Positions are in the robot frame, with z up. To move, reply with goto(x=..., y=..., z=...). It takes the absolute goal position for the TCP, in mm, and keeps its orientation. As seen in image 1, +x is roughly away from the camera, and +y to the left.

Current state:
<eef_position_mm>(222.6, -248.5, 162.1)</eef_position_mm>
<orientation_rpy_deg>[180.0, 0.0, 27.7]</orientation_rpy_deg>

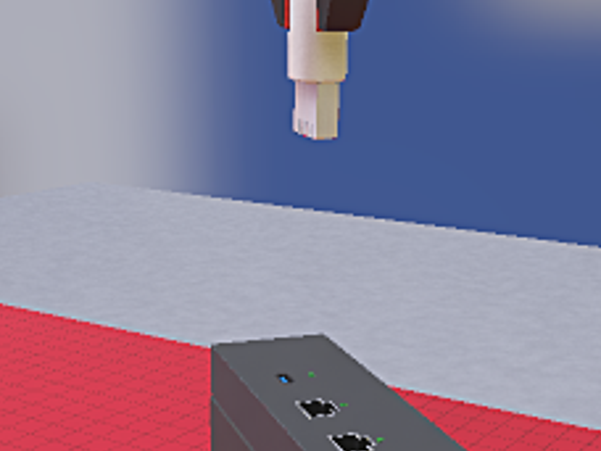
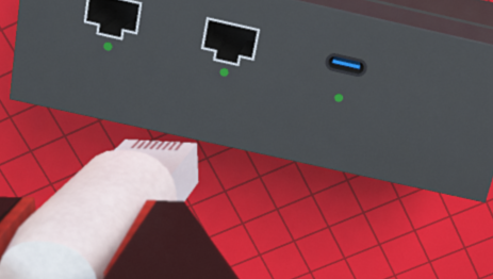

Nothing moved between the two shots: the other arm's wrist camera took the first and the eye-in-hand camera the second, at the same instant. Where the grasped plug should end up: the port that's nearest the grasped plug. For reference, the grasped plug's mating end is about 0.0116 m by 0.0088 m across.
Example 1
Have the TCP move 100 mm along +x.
goto(x=322.6, y=-248.5, z=162.1)
